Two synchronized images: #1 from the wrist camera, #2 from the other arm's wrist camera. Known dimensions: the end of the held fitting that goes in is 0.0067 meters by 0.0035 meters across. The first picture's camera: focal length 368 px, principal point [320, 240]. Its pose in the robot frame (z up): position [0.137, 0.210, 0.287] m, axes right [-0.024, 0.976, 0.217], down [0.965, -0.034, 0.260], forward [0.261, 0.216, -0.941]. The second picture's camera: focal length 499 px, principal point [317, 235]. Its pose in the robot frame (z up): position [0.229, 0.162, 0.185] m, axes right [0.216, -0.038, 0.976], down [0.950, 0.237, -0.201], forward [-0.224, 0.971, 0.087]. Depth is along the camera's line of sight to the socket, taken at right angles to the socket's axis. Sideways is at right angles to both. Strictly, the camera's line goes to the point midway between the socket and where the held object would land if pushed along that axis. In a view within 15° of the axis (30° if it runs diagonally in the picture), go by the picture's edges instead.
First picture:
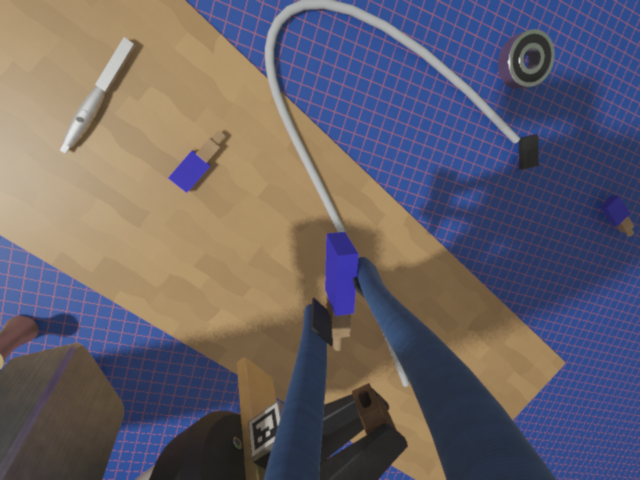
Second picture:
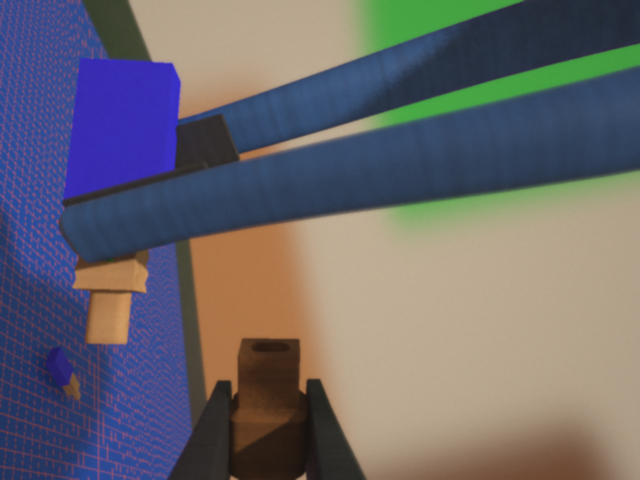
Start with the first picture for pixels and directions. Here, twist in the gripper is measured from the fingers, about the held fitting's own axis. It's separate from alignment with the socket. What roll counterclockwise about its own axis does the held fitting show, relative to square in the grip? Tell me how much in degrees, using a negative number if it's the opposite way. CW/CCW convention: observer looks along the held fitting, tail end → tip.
-0.6

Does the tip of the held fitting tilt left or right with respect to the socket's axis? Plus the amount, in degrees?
22.5° left

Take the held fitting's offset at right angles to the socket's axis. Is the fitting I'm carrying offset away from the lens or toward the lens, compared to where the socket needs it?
It's offset away from the lens.
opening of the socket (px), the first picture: [364, 398]
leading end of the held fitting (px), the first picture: [336, 345]
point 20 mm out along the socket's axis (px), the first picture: [346, 365]
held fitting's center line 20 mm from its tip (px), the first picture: [338, 307]
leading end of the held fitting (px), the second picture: [105, 343]
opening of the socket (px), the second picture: [270, 347]
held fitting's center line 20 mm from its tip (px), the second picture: [117, 225]
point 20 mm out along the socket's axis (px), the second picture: [271, 235]
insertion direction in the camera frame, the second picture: [-0.03, 0.98, 0.22]
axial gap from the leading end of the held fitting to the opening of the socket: 0.0016 m
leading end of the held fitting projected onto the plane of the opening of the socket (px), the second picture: [106, 352]
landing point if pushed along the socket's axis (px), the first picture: [338, 347]
